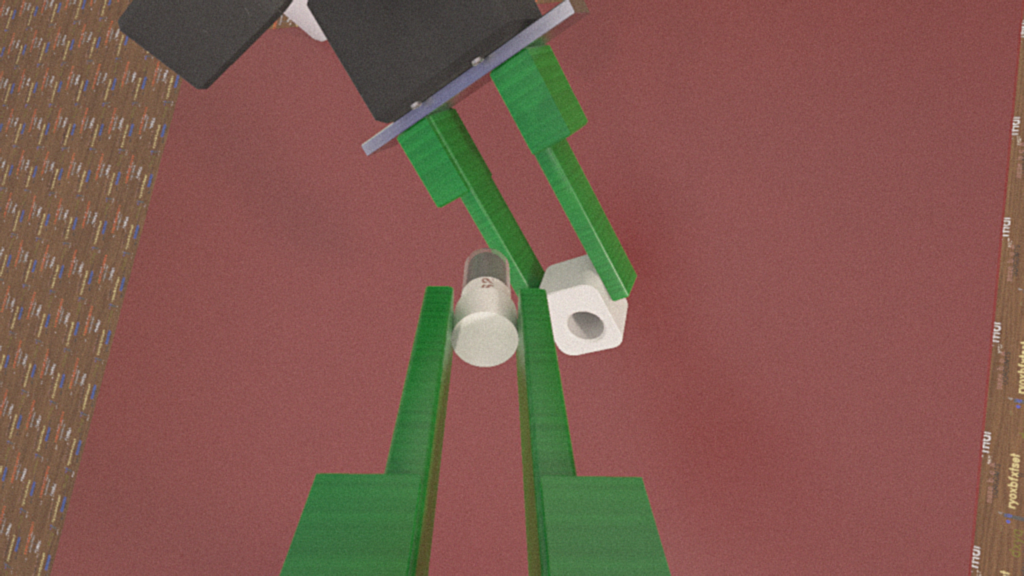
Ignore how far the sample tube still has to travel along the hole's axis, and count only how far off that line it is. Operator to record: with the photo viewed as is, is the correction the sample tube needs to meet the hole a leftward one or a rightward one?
Rightward
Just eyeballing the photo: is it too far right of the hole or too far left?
It's too far left.
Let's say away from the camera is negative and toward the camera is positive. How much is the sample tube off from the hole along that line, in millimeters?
+39.4 mm
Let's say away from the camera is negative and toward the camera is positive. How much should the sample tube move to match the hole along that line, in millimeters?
-39.4 mm
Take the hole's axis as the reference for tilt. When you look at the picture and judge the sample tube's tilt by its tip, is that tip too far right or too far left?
The tip is too far left.
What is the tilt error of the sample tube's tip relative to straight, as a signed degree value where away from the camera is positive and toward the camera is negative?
+12.8°
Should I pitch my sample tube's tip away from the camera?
No.
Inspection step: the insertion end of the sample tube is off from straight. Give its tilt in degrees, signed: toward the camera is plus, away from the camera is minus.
-12.8°
